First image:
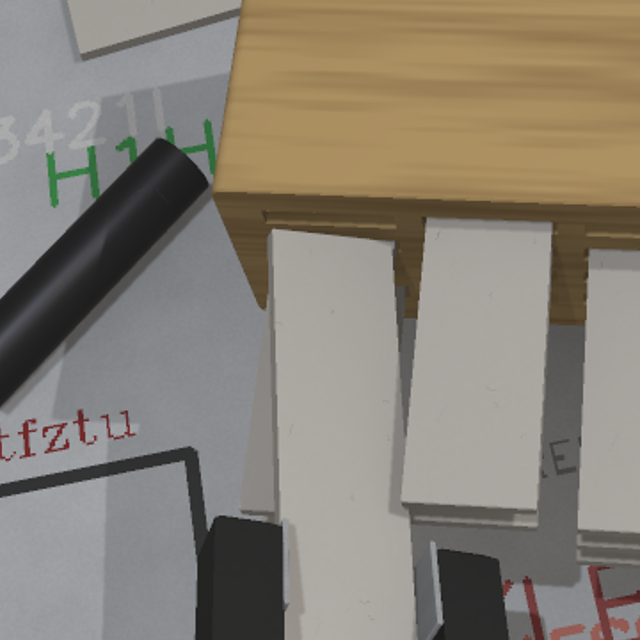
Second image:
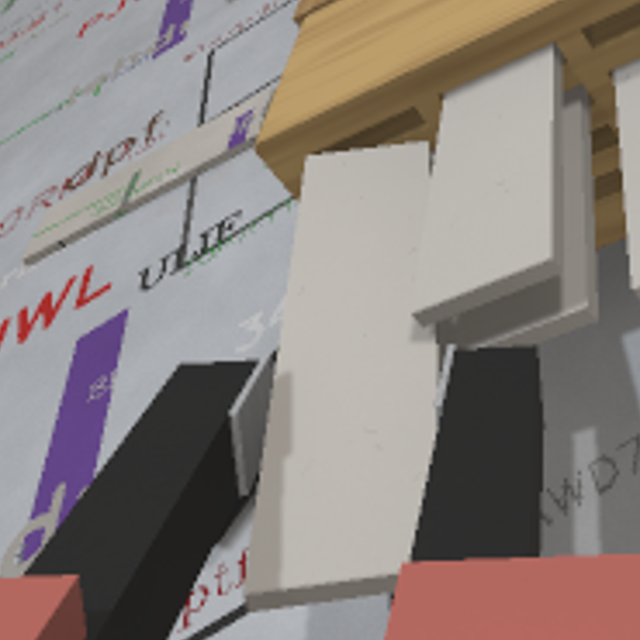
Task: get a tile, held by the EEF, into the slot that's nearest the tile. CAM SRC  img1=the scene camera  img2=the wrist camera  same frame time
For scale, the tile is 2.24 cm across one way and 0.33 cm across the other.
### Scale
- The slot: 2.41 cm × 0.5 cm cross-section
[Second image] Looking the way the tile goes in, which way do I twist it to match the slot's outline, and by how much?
Counterclockwise, 25°
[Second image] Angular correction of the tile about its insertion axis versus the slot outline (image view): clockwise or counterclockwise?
counterclockwise
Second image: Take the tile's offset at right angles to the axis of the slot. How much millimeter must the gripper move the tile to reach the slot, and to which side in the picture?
1 mm to the left
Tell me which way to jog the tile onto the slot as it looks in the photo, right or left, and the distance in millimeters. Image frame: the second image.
Left, 1 millimeter
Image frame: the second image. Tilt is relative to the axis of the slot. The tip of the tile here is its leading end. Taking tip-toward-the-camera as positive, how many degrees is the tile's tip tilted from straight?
-6 degrees
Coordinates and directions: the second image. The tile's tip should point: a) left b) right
b
